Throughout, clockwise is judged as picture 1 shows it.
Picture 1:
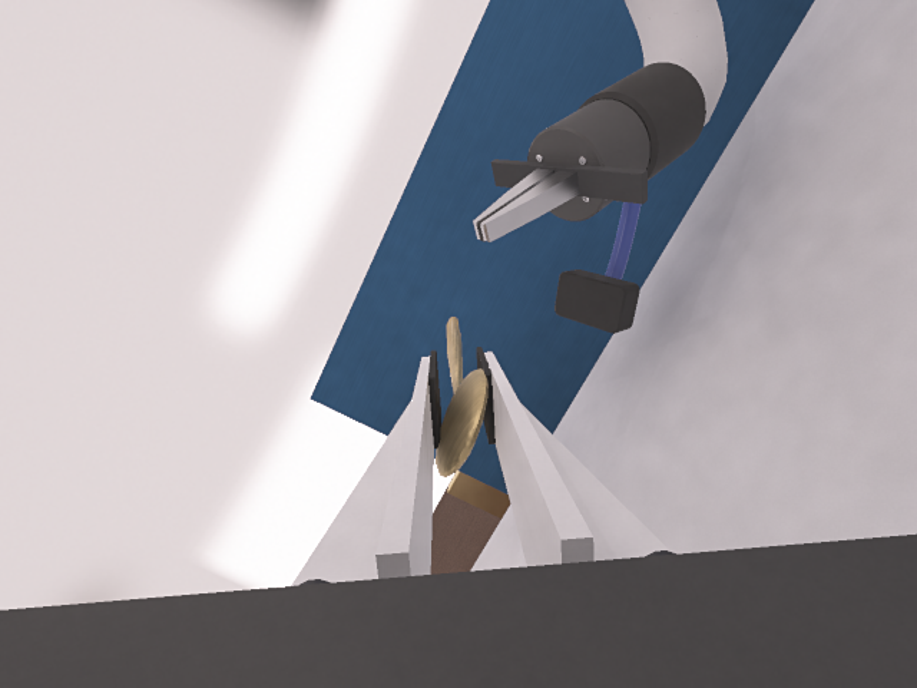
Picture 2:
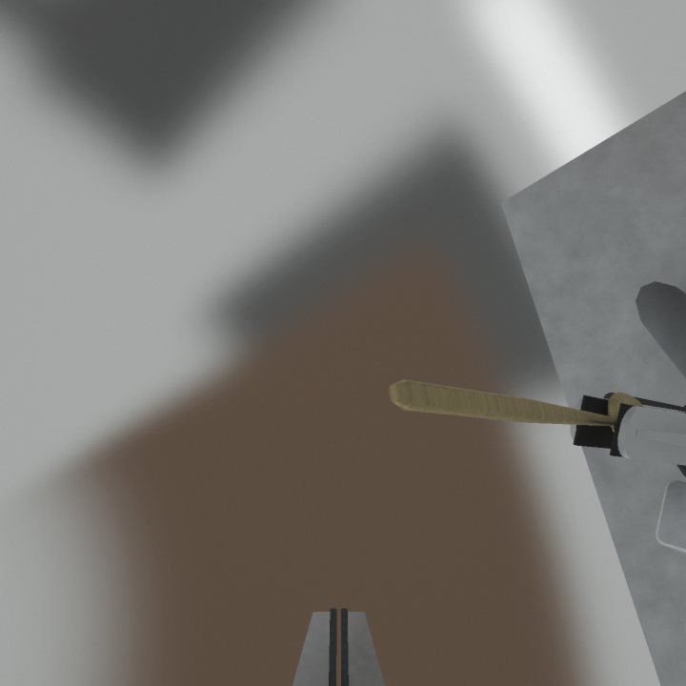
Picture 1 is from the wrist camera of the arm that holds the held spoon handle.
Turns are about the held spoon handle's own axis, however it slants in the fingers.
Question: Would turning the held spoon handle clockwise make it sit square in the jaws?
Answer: No
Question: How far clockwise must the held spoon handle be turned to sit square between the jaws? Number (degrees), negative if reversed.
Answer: -31
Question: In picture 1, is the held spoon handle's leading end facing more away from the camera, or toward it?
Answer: Away
